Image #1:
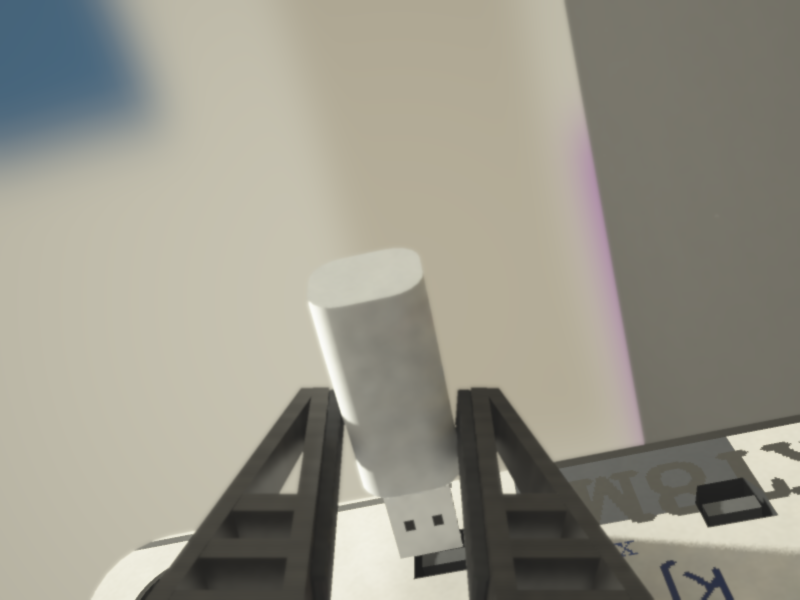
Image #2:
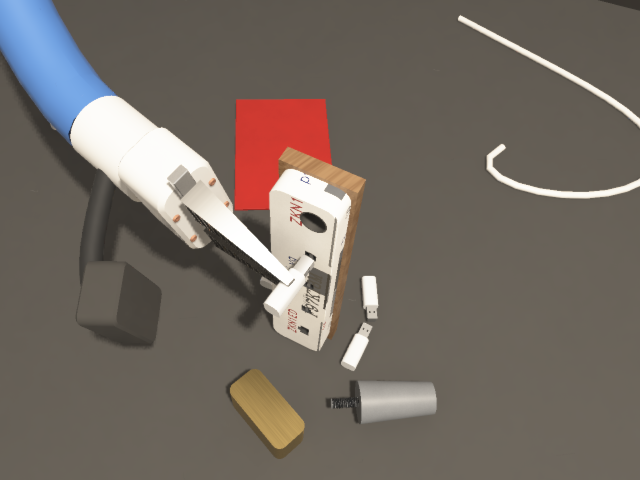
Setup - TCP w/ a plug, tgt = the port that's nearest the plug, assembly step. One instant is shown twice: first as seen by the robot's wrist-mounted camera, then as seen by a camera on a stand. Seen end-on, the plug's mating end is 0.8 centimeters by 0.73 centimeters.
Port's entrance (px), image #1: (444, 552)
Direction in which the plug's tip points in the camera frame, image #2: [0.55, -0.72, 0.42]
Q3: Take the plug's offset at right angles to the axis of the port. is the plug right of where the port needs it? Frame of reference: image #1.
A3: no
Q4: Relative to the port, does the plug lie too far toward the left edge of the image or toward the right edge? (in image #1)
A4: It lies too far toward the left edge.
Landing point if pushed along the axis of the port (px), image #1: (434, 549)
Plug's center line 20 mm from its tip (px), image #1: (399, 414)
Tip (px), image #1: (428, 532)
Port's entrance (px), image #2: (310, 256)
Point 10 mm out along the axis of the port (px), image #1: (426, 492)
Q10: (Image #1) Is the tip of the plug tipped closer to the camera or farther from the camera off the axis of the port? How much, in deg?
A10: 7° farther
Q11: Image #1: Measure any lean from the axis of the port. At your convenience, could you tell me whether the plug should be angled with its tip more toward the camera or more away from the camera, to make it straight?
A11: Toward
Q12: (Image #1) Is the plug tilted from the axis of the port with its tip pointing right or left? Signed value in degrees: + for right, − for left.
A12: -2
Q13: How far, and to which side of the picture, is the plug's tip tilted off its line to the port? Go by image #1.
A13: 2° to the left
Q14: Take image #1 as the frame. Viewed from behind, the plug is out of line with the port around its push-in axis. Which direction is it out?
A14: Counterclockwise
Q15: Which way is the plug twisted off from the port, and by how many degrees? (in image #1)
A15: Counterclockwise, 5°
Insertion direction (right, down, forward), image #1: [0.26, 0.89, 0.39]
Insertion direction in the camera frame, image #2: [0.45, -0.74, 0.50]
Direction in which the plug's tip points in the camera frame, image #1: [0.19, 0.85, 0.49]
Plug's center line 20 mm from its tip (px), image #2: (290, 285)
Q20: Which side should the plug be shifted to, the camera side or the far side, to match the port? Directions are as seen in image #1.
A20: The camera side, 1.0 mm.
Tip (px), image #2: (309, 260)
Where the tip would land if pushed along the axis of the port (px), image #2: (311, 256)
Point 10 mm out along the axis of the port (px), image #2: (302, 269)
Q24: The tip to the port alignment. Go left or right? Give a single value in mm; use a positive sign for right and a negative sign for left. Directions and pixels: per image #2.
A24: -0.4
